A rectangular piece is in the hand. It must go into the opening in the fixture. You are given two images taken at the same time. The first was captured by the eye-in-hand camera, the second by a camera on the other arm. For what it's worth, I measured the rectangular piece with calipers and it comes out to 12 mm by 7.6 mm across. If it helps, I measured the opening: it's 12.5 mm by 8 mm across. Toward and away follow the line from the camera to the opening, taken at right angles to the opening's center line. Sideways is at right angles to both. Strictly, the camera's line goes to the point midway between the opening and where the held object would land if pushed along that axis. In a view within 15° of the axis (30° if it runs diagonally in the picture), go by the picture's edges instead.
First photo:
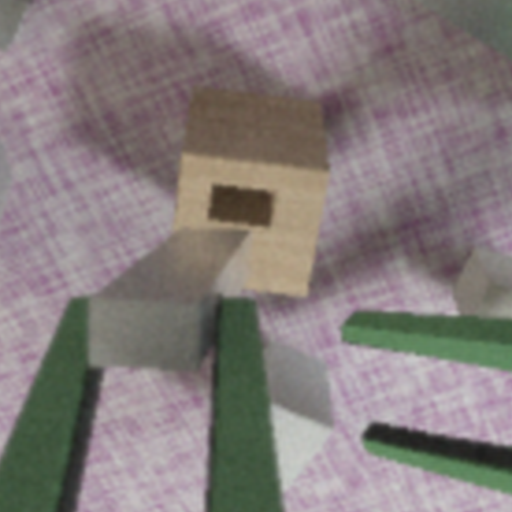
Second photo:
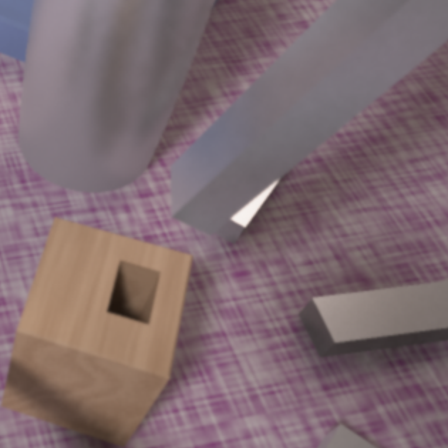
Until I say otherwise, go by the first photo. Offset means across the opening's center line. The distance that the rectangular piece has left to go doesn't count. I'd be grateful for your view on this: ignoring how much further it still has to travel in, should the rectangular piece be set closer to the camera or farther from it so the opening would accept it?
farther
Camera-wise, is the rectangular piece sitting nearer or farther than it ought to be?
nearer
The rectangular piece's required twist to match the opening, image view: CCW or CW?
CW
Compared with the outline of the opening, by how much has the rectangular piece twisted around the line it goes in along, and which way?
Anticlockwise, 8°.
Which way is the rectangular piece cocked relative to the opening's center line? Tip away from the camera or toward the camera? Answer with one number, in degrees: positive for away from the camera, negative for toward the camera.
21
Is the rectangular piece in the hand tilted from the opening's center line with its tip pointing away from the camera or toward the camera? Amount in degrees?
away, 21°
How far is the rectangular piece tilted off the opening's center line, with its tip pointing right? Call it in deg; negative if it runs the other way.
6
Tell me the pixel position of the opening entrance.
(242, 205)
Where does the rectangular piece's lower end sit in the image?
(215, 250)
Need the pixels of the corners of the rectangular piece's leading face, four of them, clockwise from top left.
(181, 226), (251, 229), (250, 273), (180, 270)
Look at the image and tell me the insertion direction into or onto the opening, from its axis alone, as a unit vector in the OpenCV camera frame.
[0.00, -0.44, 0.90]
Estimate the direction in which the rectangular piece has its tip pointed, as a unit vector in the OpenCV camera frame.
[0.08, -0.08, 0.99]
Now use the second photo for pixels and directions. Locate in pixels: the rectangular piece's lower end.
(190, 199)
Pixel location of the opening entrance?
(134, 291)
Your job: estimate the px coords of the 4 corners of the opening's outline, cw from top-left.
(120, 260), (160, 271), (149, 324), (106, 312)
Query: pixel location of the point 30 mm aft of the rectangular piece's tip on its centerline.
(339, 63)
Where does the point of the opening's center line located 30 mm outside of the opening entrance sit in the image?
(180, 188)
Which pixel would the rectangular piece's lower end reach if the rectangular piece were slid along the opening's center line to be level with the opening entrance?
(153, 276)
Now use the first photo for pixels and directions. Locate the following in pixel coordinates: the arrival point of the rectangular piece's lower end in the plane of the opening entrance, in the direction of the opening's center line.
(220, 189)
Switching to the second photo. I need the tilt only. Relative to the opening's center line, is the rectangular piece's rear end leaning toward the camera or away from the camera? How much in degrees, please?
away, 11°
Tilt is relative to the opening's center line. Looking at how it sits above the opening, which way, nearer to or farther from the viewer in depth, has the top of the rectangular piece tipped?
Away from the viewer
